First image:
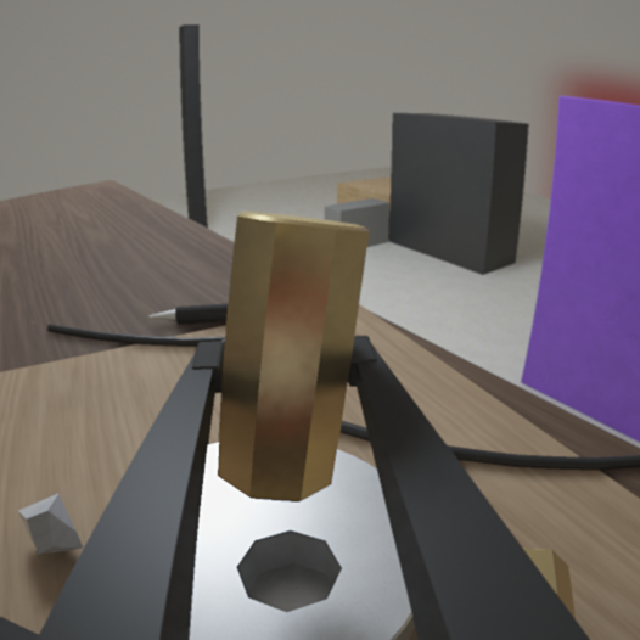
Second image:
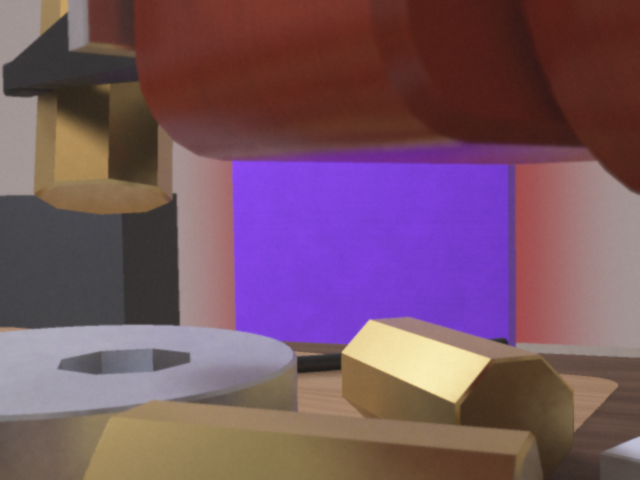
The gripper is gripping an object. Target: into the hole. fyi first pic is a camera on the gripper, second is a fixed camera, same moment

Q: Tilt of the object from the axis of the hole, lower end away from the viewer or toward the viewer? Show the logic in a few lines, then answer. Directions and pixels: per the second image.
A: If it were straight, the object would be seen about 90° from end-on
It's seen about 104° from end-on
Its upper end leans 104 - 90 = 14° away from the viewer, so its lower end points toward the viewer
Final answer: Toward
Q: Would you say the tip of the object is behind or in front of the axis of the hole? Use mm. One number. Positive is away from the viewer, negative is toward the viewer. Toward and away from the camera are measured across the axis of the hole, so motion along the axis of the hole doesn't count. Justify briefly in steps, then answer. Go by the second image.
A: The second image: lower end at (104, 199), hole at (126, 360)
The first image: lower end at (273, 471), hole at (288, 568)
Let g be the gap along the axis, d the offset away from the second image's camera, and s the offset to the right in the second image
s ≈ -4.5 mm
In the second image it looks 42.0 mm out along the axis: 0.98 g + 0.18 d = 42.0
In the first image it looks 29.2 mm out along the axis: 0.58 g + 0.73 d - 0.37 s = 29.2
Solving: g = 42.1 mm, d = 4.3 mm
Final answer: 4.3
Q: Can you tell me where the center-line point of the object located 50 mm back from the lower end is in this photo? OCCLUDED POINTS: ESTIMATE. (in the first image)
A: (291, 307)
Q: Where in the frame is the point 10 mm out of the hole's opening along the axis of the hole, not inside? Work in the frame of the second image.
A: (125, 322)
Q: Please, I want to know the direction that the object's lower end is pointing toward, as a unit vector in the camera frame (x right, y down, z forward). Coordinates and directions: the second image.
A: [0.03, 0.98, -0.20]
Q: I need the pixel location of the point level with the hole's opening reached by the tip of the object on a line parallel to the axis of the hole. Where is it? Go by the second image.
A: (108, 358)
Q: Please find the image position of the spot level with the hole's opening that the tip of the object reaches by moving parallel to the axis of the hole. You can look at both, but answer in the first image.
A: (282, 555)
